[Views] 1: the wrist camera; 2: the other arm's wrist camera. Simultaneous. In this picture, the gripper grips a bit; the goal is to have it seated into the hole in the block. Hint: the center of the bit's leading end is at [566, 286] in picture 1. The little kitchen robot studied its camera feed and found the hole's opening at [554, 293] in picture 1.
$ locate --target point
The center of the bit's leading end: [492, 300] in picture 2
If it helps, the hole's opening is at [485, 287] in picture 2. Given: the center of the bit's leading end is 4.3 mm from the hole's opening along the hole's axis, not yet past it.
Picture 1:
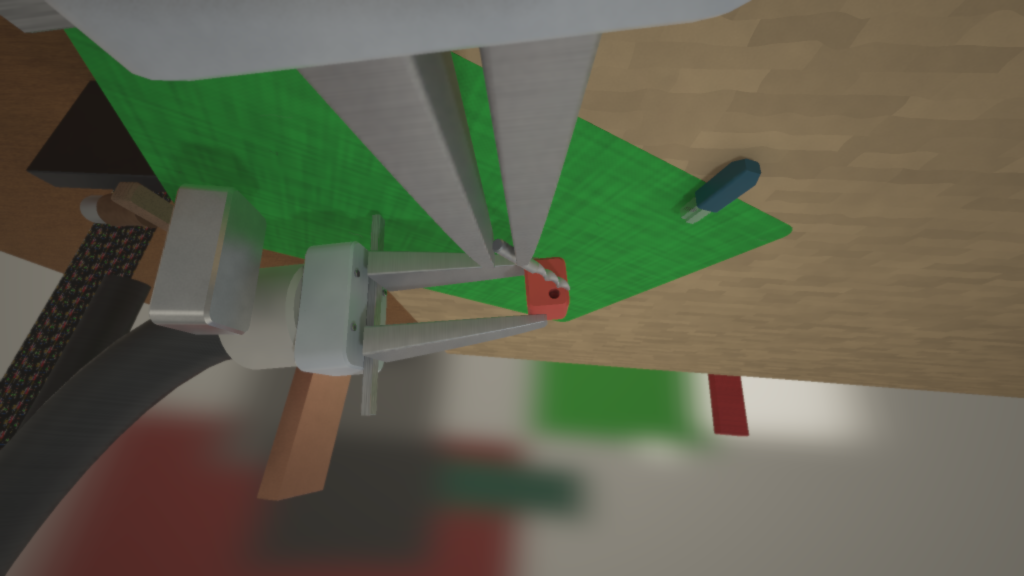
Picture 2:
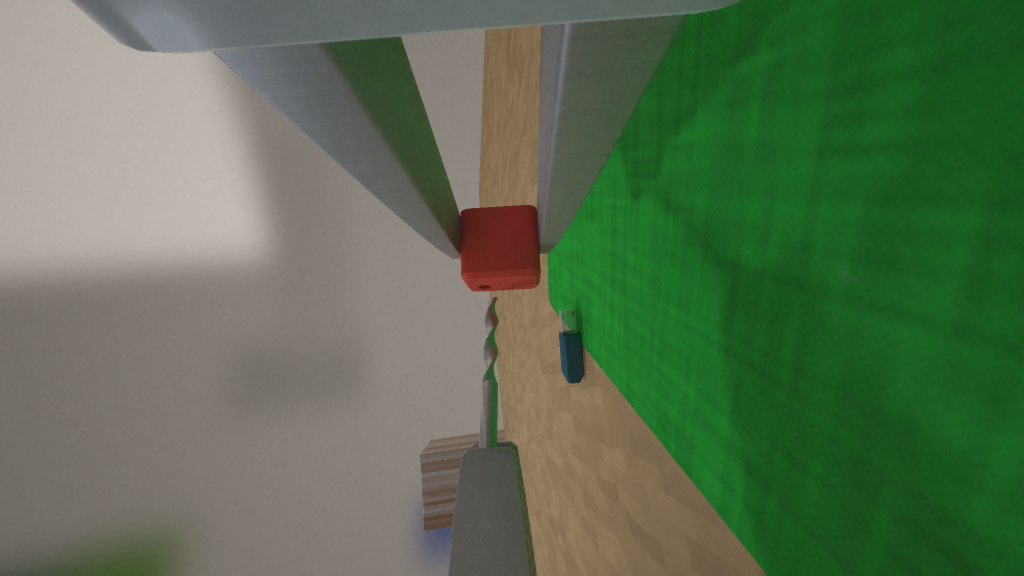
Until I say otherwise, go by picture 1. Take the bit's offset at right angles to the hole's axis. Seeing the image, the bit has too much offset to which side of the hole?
The right
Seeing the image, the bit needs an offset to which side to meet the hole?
The left
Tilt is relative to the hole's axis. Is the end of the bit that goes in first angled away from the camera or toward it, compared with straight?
away
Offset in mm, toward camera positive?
-4 mm
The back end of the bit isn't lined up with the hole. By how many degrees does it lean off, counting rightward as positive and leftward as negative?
-26°
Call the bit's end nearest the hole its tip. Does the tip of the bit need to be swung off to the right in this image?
No.
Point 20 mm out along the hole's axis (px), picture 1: [555, 282]
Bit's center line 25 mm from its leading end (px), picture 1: [547, 275]
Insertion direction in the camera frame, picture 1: [0.07, 0.31, 0.95]
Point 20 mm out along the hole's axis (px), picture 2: [487, 333]
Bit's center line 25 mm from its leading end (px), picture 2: [490, 348]
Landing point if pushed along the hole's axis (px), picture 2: [491, 291]
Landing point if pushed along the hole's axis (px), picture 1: [565, 289]
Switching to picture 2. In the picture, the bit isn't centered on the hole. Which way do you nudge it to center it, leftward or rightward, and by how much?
Leftward, 3 mm
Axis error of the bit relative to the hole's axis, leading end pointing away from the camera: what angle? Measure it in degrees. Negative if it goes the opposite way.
27
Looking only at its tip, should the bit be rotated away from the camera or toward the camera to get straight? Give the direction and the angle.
Toward the camera, 27°
